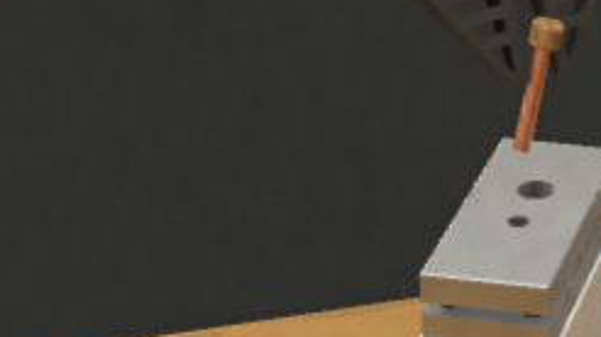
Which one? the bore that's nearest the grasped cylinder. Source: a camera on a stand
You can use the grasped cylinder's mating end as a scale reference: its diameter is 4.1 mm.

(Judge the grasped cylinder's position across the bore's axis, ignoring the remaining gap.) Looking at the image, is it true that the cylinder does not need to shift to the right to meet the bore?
Yes
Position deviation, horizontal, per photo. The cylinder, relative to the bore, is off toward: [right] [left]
Right
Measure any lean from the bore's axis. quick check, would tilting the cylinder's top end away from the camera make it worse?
yes
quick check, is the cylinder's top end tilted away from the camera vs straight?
yes
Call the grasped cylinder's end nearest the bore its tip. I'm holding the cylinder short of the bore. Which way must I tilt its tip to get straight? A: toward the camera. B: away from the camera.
B
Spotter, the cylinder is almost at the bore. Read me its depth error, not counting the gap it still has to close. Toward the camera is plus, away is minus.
+3 mm
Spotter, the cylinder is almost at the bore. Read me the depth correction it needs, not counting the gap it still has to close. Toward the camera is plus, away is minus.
-3 mm
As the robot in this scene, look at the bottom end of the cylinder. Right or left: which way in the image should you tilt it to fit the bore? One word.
right
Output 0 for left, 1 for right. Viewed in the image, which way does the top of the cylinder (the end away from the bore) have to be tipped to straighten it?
0
